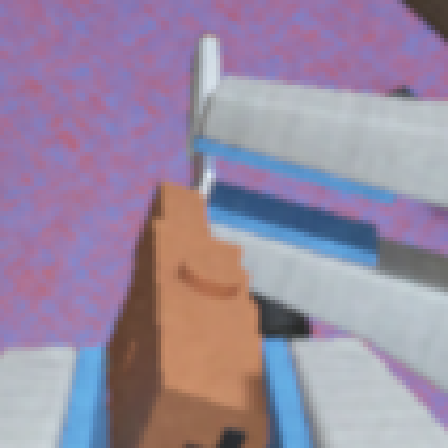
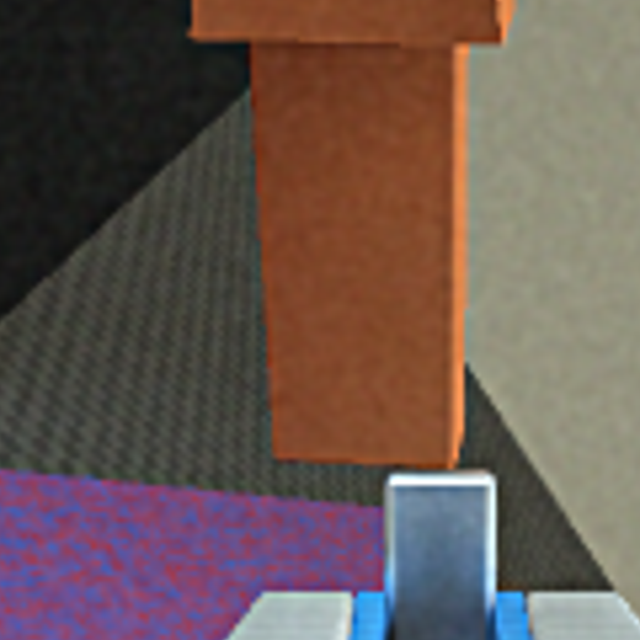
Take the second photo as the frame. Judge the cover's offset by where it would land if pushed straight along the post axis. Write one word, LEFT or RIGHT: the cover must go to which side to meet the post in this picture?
RIGHT
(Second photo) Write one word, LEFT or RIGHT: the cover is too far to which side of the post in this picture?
LEFT
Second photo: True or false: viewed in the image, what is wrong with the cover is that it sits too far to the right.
False
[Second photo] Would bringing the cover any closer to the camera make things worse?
No
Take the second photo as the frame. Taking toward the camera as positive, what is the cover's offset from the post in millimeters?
-3.4 mm
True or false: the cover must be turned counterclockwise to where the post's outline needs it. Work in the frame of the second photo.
True
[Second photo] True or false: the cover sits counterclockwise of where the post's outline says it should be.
False.
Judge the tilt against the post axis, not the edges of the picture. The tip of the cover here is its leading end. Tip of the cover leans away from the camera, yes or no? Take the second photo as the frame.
Yes
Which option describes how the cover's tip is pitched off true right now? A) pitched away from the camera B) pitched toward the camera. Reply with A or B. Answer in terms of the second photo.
A
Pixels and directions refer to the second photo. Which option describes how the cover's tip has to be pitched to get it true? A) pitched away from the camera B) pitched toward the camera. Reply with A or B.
B
